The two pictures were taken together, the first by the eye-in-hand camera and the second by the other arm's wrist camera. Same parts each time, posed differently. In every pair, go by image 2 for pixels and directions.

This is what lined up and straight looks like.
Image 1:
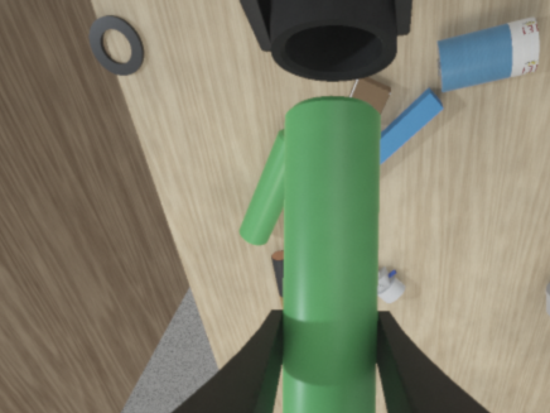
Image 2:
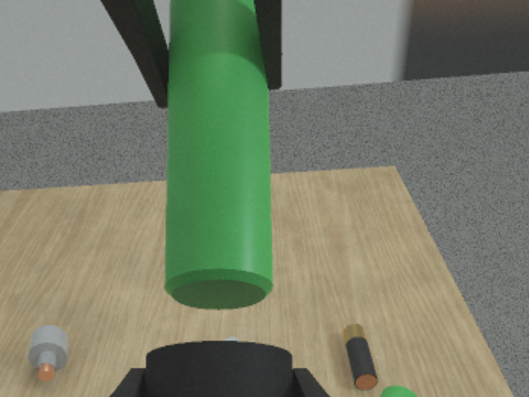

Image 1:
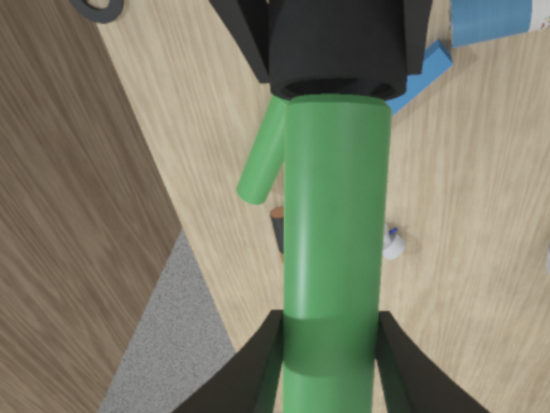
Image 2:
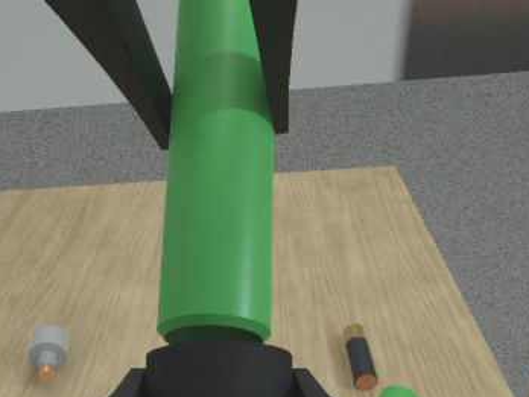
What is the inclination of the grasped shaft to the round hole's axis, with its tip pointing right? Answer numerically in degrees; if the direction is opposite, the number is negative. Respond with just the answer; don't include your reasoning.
-2

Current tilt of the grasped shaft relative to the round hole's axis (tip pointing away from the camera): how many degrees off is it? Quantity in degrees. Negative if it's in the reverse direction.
-3
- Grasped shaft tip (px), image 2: x=213, y=340
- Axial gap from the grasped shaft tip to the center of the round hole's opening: 3.4 mm

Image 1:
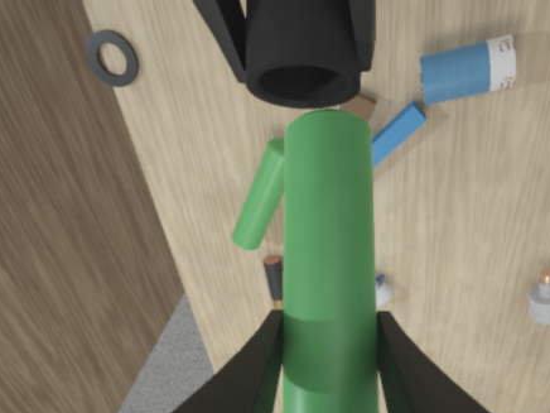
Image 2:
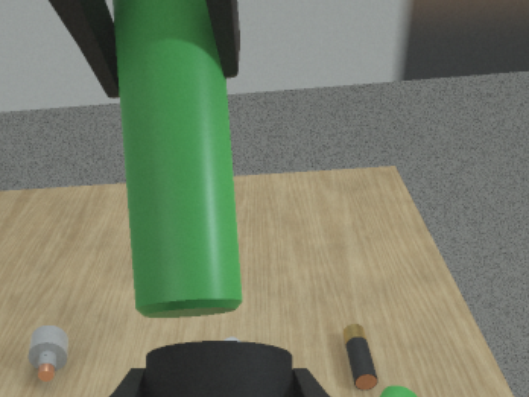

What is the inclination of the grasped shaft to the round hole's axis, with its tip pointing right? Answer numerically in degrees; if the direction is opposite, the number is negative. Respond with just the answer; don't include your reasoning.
4

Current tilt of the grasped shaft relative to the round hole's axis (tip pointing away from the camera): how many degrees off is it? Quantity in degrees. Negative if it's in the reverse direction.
12
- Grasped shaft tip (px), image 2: x=189, y=313
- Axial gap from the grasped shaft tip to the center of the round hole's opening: 13.3 mm

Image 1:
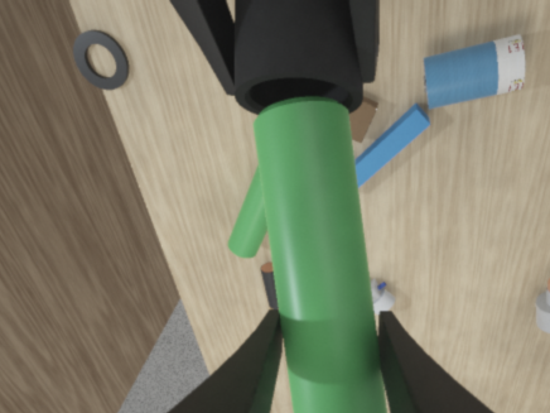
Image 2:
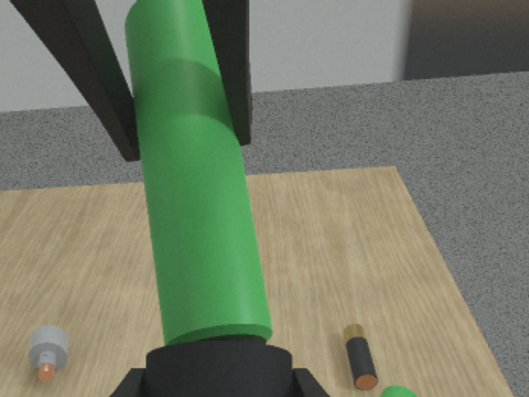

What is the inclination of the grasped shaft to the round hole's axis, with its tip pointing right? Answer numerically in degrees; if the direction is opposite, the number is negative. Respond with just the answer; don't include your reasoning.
8

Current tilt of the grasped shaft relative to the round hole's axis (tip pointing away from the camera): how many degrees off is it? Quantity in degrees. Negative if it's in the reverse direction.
-2
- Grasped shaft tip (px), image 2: x=220, y=349
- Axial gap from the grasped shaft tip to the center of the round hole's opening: 3.0 mm

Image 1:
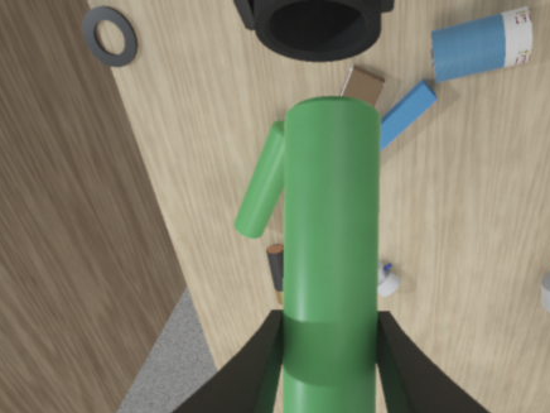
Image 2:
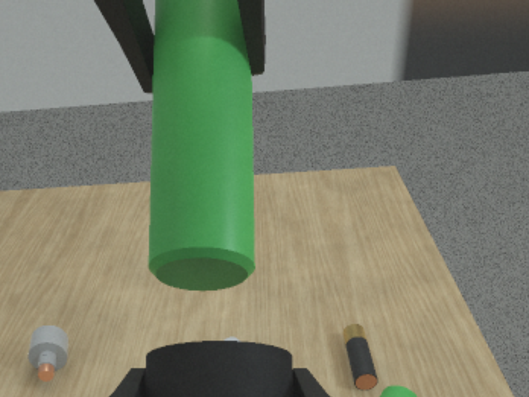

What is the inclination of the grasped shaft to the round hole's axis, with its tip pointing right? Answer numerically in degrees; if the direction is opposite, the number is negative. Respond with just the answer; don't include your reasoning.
0

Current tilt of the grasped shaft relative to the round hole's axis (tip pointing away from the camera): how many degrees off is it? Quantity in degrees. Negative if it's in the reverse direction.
0
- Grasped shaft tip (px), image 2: x=201, y=275
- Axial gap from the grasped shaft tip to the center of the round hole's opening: 23.3 mm

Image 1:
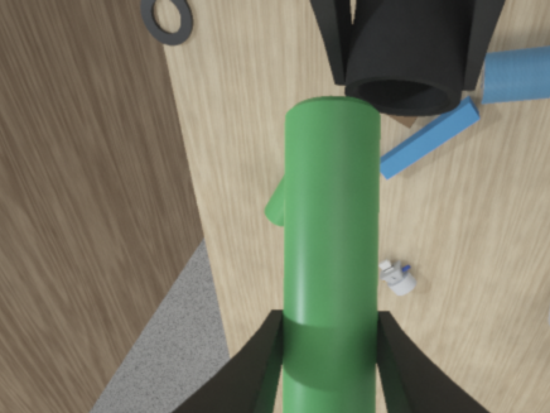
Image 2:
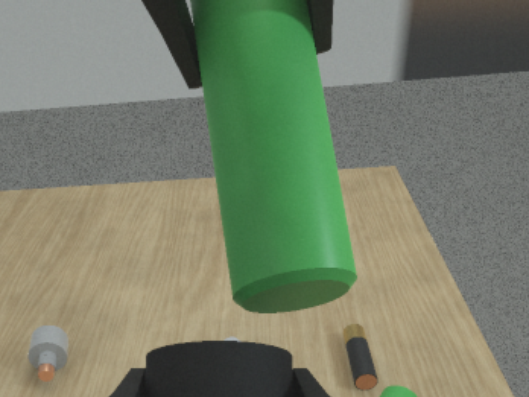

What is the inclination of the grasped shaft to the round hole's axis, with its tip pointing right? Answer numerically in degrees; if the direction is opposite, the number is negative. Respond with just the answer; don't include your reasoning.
7

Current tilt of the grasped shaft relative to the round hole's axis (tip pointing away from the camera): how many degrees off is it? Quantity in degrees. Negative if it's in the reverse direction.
3
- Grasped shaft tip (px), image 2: x=295, y=298
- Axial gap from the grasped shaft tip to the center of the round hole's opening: 10.6 mm
